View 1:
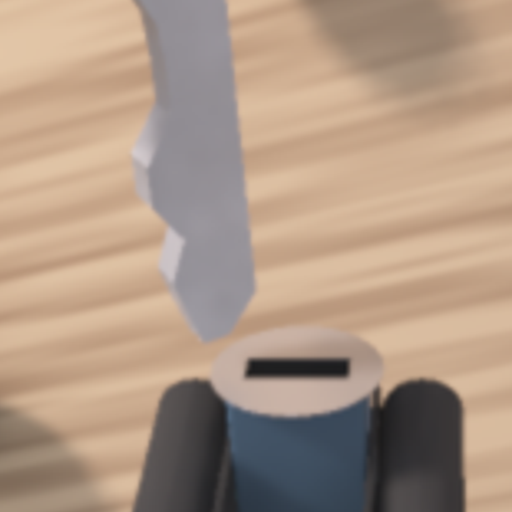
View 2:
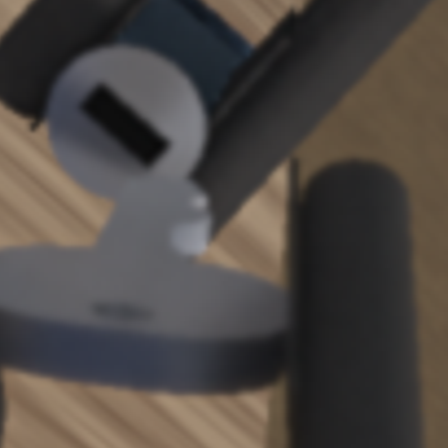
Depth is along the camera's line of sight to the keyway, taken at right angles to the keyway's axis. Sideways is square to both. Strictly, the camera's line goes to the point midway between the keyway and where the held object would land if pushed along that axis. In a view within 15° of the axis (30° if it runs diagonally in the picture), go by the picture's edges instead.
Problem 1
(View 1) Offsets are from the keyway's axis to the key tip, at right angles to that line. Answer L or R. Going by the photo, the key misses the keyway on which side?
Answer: L
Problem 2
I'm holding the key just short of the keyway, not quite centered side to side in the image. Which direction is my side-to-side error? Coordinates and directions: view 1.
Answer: Leftward.
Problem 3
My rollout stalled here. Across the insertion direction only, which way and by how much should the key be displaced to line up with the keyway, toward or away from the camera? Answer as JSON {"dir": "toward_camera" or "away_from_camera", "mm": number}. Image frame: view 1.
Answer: {"dir": "toward_camera", "mm": 1.6}
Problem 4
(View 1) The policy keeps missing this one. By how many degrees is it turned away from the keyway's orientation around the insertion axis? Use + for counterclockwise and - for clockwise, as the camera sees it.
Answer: 34°
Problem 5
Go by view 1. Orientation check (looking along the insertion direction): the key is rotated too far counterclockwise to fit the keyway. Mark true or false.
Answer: True
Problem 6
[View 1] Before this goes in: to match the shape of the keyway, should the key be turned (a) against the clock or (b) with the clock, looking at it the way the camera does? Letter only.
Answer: b
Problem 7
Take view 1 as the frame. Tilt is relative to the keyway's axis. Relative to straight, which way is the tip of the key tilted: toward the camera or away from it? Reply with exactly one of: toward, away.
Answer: away
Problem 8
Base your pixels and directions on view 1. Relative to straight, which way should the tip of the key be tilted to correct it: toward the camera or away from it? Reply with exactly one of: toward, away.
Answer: toward
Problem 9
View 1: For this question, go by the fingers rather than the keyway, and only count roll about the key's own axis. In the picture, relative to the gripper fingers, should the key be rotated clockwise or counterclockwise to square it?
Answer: It should be rotated counterclockwise.
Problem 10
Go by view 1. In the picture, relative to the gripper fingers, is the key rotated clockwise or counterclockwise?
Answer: It's rotated clockwise.
